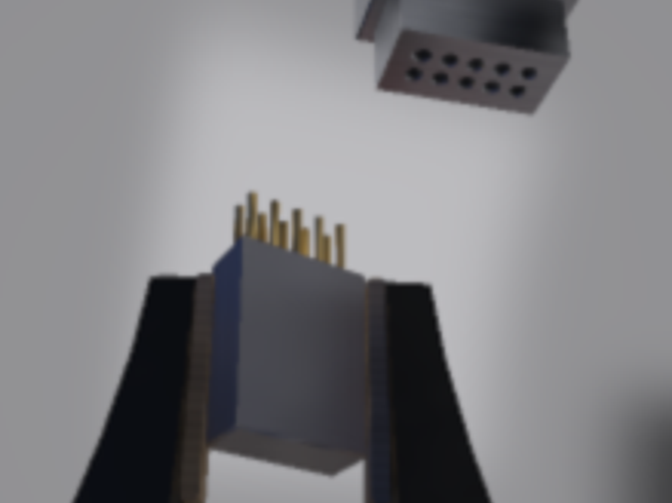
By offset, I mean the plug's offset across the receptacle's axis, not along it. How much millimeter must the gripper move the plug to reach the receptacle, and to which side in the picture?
17.6 mm to the right
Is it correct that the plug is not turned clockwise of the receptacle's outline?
No
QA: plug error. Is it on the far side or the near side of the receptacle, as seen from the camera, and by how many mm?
Far side, 11.2 mm
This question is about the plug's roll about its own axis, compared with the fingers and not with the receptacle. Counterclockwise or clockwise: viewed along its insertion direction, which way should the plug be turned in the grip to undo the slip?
It should be turned counterclockwise in the grip.
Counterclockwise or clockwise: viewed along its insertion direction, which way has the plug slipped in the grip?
It has slipped clockwise in the grip.
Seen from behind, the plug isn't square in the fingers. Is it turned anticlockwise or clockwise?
clockwise
